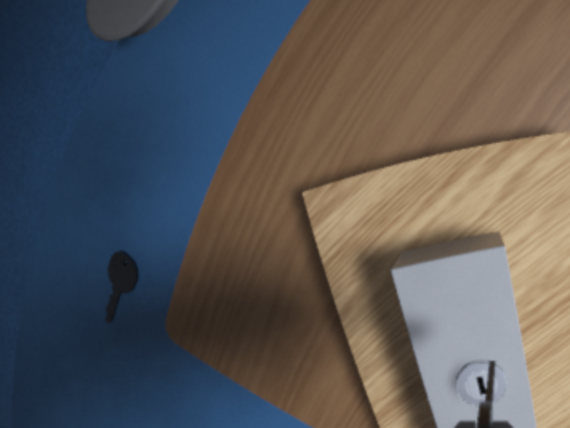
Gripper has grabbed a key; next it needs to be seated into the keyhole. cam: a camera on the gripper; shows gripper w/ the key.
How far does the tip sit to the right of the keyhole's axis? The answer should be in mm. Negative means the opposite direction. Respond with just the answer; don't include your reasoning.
5.0
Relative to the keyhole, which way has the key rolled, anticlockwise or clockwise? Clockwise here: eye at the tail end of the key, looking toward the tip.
clockwise
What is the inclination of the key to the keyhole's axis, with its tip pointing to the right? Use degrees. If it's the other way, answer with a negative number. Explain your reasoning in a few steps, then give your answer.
Tip at (492, 366)
30 mm back along its center line: (487, 419)
If it were straight, that would be at (497, 414)
The difference has a component of 10.2 px to the left
At about 3.44 px/mm, that's 10.2 / 3.44 = 3.0 mm
Its tail end leans asin(3.0 / 30) = 6° that way, so its tip points to the right
=> 6
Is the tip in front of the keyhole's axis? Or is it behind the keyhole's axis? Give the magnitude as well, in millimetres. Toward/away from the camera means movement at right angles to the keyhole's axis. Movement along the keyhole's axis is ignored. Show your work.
Tip at (492, 366), keyhole at (481, 385)
Gap along the axis ≈ 32.7 mm
Pushed straight in, it lands at (489, 330)
Its miss has a component of 54.6 px toward the viewer
Scale that way ≈ 2.08 px/mm
Offset = 54.6 / 2.08 = 26.2 mm
=> 26.2 mm in front
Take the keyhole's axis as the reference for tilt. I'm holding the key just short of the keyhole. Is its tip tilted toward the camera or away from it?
Toward the camera.
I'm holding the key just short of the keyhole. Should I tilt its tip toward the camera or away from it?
Away from the camera.
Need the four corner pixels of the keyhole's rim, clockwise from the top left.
(476, 377), (482, 376), (486, 393), (480, 394)
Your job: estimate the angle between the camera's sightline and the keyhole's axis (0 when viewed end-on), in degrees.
30
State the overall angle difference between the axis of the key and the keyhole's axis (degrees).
7
